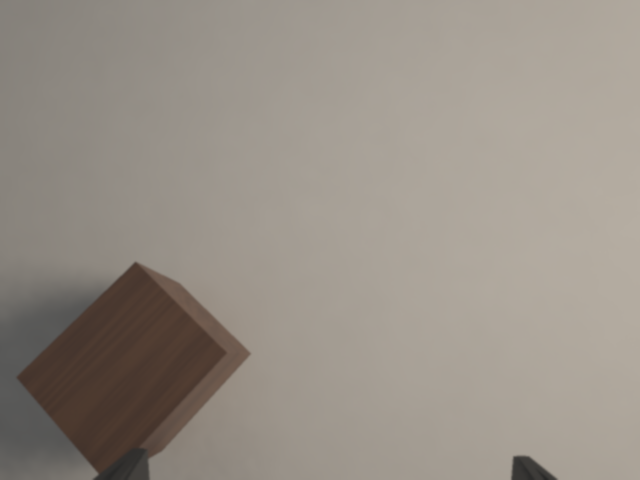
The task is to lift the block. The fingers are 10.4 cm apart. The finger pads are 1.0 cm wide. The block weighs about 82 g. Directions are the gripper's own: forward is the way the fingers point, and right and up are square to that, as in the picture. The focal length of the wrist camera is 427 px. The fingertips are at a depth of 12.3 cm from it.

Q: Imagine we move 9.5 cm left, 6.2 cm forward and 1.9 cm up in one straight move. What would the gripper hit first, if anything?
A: The block

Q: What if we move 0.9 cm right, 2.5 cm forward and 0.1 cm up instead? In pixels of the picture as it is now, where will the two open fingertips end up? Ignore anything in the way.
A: (205, 411) and (507, 416)
